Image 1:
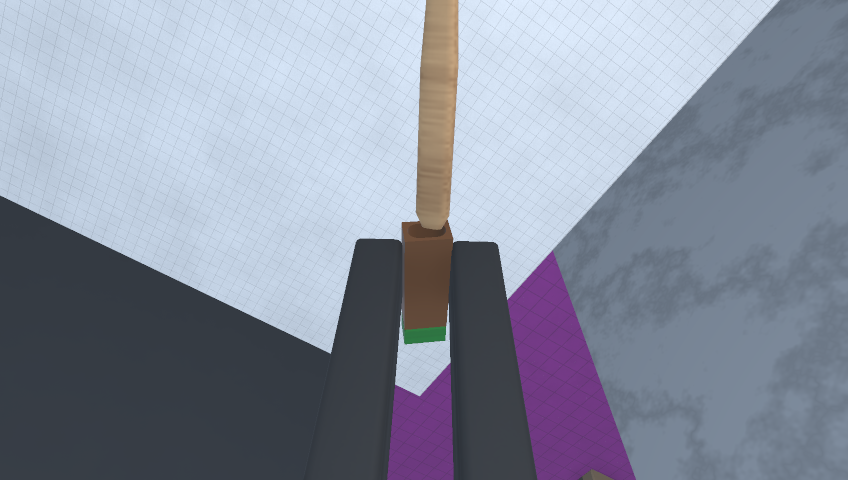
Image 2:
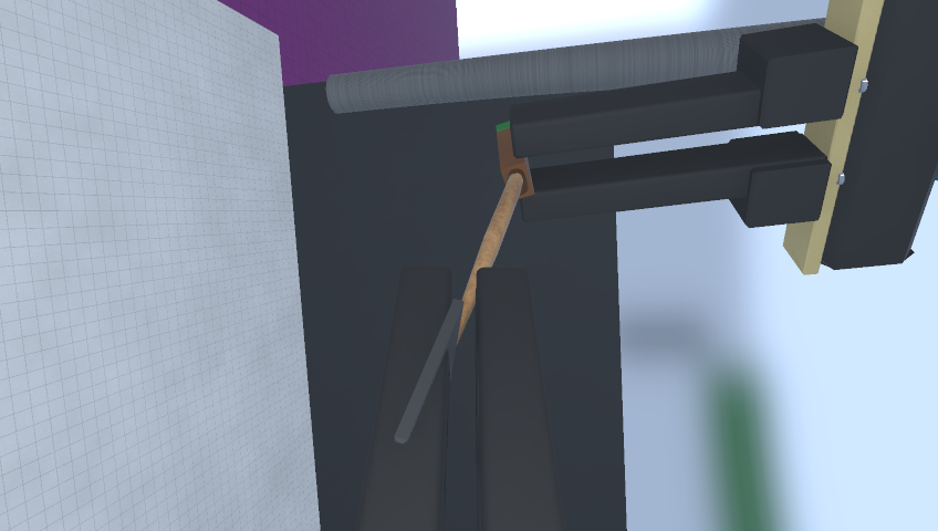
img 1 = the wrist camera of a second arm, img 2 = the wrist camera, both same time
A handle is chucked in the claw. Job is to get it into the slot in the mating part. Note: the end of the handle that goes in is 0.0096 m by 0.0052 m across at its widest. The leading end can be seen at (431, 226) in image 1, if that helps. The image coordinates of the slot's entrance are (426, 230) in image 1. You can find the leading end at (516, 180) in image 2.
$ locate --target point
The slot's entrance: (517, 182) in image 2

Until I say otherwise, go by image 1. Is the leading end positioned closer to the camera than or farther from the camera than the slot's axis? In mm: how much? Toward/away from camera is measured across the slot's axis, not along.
farther, 0.3 mm

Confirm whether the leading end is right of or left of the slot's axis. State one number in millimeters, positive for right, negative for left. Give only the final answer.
1.4

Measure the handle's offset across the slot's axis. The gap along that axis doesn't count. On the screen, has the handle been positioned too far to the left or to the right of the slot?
It has been positioned too far to the right.

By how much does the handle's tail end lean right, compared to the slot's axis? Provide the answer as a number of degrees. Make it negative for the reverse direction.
0

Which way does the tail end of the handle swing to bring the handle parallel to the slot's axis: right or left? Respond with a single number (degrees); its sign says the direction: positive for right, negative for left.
0

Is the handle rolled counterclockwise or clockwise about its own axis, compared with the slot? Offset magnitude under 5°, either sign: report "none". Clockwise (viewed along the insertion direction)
clockwise

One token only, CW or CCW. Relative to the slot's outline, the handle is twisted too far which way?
CW

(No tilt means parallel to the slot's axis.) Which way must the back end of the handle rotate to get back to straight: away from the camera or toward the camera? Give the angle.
Toward the camera, 15°

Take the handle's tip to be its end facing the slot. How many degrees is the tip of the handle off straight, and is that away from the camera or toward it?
15°, toward the camera

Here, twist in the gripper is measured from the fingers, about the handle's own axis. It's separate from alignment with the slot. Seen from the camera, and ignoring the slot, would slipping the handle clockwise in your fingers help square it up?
No
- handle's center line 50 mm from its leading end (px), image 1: (440, 36)
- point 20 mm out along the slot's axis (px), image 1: (429, 168)
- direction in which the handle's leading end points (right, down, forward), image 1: [-0.03, 0.91, 0.40]
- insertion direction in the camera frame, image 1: [-0.02, 0.78, 0.62]
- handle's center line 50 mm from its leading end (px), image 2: (485, 259)
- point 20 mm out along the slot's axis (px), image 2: (521, 209)
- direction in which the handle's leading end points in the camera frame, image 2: [0.26, -0.59, 0.76]
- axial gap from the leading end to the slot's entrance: 1.1 mm
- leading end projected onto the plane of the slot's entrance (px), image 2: (516, 178)
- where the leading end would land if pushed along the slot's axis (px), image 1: (431, 229)

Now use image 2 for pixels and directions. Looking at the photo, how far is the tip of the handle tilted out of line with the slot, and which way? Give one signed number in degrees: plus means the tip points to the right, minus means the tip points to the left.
15°
